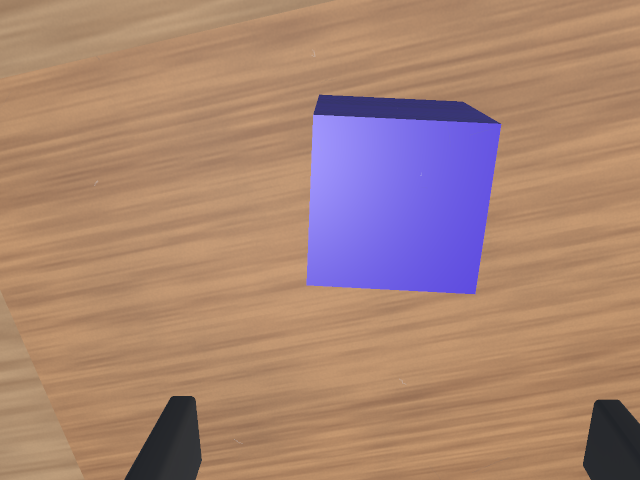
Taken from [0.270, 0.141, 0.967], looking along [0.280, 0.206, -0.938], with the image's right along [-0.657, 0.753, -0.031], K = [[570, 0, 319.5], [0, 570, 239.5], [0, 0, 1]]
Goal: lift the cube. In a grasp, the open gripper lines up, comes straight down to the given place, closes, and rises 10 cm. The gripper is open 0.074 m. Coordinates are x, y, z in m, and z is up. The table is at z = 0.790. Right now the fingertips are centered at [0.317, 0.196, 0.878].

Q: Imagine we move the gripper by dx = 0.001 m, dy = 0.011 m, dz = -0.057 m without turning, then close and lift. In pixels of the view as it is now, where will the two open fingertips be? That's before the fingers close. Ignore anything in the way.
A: [272, 325] and [528, 326]

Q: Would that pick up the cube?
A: No.
